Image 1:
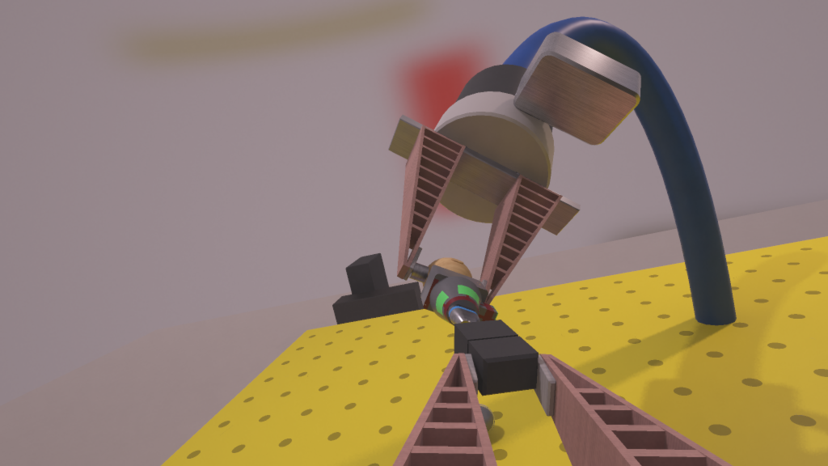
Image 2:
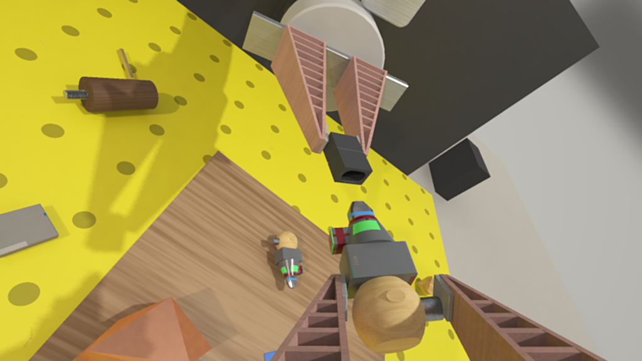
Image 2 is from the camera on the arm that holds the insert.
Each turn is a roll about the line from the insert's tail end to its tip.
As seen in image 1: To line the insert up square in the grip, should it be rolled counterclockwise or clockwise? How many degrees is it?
6 degrees clockwise

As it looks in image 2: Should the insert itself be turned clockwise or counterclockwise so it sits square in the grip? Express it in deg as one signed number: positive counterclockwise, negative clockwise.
6
